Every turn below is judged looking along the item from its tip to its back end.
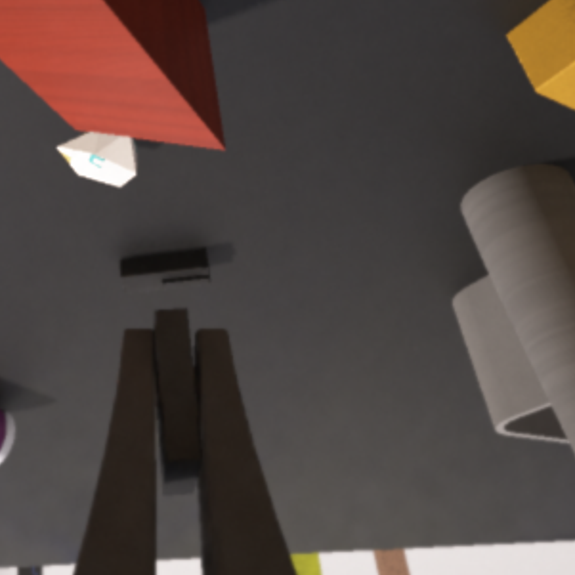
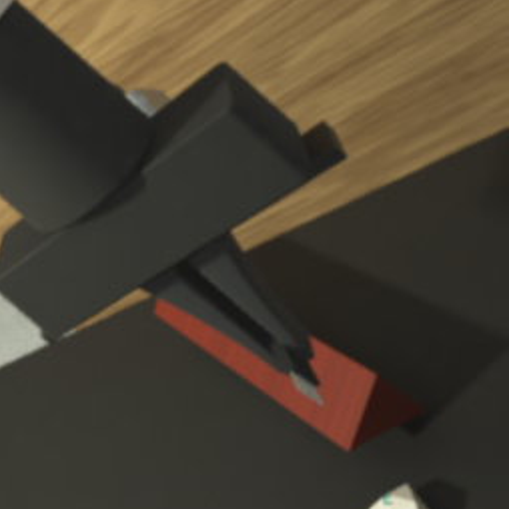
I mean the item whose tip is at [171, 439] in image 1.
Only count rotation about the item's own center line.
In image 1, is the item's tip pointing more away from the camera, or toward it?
Away
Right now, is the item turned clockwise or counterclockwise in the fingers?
Clockwise
